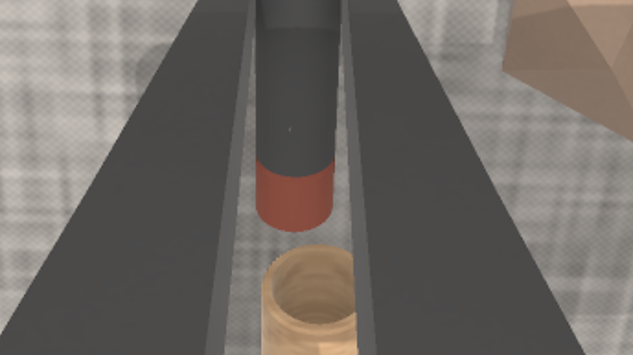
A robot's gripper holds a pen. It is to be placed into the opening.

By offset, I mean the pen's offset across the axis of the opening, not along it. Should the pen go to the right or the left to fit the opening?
It should go to the right.

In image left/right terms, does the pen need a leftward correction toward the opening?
No

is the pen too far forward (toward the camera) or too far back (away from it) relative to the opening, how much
too far back, 2.0 mm

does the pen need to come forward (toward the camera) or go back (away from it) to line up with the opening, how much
forward, 2.0 mm
